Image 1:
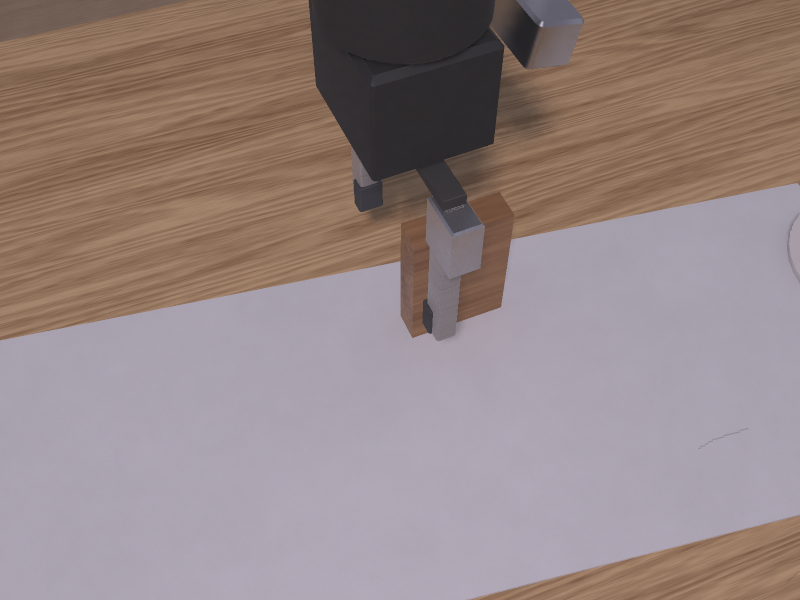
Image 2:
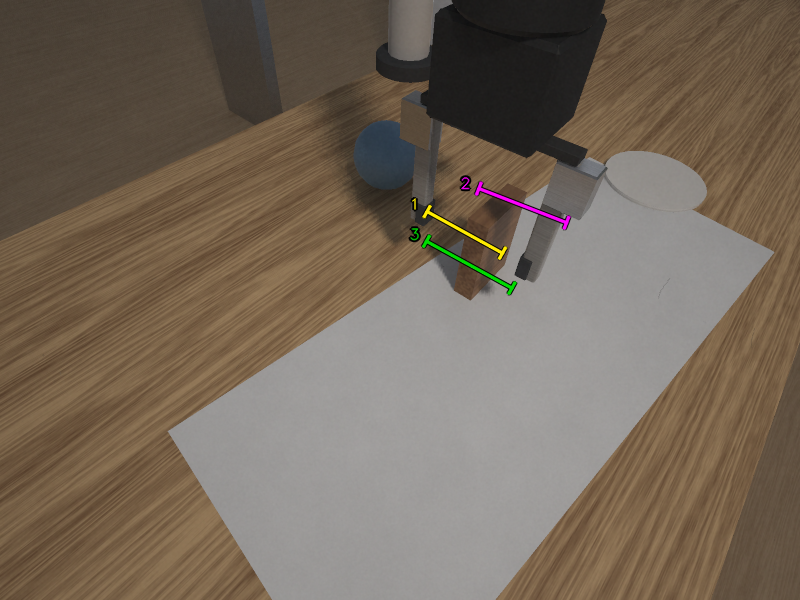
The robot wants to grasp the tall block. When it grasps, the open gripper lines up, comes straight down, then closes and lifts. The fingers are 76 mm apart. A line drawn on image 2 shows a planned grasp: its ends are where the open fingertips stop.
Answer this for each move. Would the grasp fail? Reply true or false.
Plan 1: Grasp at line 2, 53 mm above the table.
true
